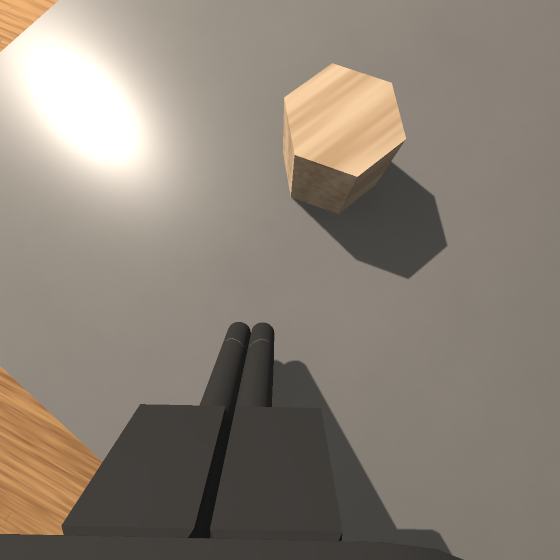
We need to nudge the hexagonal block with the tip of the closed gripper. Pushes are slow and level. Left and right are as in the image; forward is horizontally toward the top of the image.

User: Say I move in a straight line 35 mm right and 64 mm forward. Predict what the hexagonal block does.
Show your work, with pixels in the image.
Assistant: The push goes from [251, 345] to [340, 184].
In the image, it goes mostly up.
The center of mass is at [335, 146]. Projected to the push's height, it's at [333, 153].
The push's line passes right of the center of mass.
Pushing up, right of the center of mass, turns it counterclockwise.
Answer: It slides, and turns counterclockwise by about 20° (seen from above).
